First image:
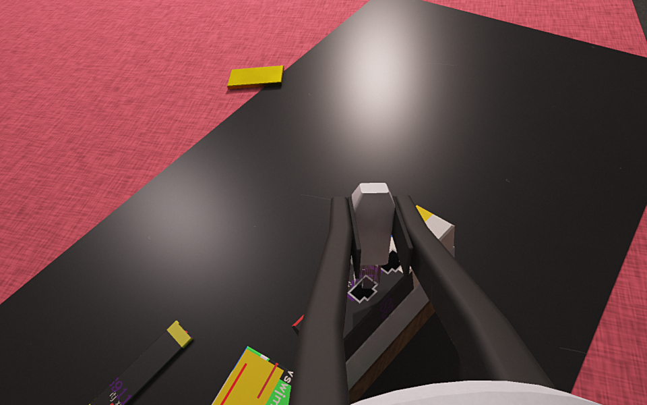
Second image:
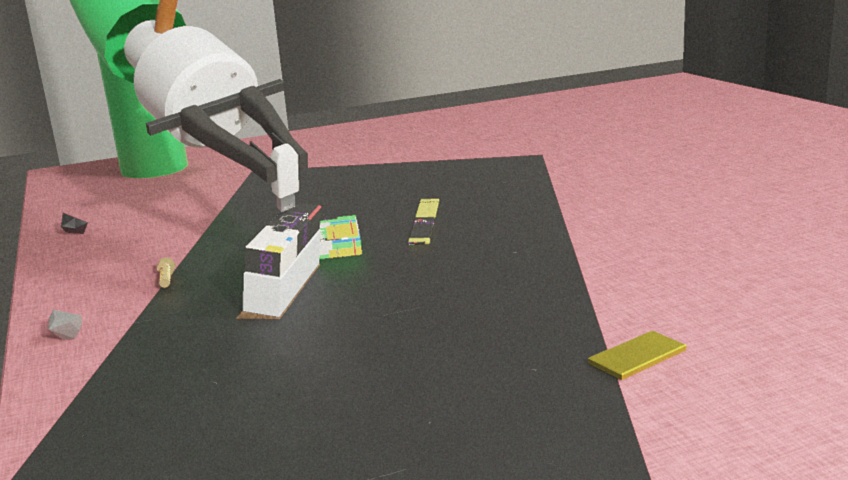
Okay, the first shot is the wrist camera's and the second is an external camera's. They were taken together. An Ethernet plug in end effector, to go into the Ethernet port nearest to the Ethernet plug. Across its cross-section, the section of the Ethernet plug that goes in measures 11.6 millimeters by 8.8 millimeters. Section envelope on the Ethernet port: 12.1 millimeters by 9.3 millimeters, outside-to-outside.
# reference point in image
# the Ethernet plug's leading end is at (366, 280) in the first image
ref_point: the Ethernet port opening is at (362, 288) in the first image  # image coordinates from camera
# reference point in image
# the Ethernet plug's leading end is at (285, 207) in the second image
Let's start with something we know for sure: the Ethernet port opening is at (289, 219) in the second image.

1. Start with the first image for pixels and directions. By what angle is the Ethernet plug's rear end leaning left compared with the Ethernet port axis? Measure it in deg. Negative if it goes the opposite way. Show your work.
Leading end at (366, 280)
50 mm back along its center line: (373, 192)
If it were straight, that would be at (348, 214)
The difference has a component of 31.1 px right
At about 2.51 px/mm, that's 31.1 / 2.51 = 12.4 mm
Its rear end leans asin(12.4 / 50) = 14° that way, so its leading end points left
=> -14

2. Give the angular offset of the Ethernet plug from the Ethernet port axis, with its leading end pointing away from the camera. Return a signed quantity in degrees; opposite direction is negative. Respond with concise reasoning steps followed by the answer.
Leading end at (366, 280)
50 mm back along its center line: (373, 192)
If it were straight, that would be at (348, 214)
The difference has a component of 18.4 px away from the camera
At about 1.86 px/mm, that's 18.4 / 1.86 = 9.9 mm
Its rear end leans asin(9.9 / 50) = 11° that way, so its leading end points towards the camera
=> -11

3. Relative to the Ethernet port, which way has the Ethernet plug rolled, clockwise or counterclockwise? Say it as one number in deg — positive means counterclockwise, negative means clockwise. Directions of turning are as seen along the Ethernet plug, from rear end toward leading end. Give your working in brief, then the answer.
Across its leading end, its midline runs from (354, 280) to (378, 279)
Matched to the Ethernet port, that would run from (357, 286) to (374, 274)
So it's rolled about 39° clockwise
=> -39

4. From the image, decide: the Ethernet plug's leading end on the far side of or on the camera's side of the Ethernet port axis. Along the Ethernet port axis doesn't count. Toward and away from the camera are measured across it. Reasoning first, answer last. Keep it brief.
The first image: leading end at (366, 280), Ethernet port at (362, 288)
The second image: leading end at (285, 207), Ethernet port at (289, 219)
Let g be the gap along the axis, d the offset away from the first image's camera, and s the offset to the right in the first image
s ≈ 2.7 mm
In the first image it looks 3.3 mm out along the axis: 0.5 g + 0.87 d - 0.01 s = 3.3
In the second image it looks 8.6 mm out along the axis: 0.93 g - 0.28 d - 0.23 s = 8.6
Solving: g = 9.4 mm, d = -1.6 mm
=> camera's side
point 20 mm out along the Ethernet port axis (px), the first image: (356, 267)
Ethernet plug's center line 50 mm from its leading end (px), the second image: (283, 151)
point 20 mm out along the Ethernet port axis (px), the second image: (290, 193)
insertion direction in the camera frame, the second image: [-0.09, 0.92, 0.37]
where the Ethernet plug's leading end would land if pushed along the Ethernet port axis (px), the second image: (285, 219)
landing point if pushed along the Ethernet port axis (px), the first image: (368, 290)

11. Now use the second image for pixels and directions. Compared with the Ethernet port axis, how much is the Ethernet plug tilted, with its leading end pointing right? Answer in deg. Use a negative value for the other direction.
4

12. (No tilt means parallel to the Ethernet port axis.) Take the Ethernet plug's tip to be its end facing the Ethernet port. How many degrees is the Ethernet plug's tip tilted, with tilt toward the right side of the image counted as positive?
4°
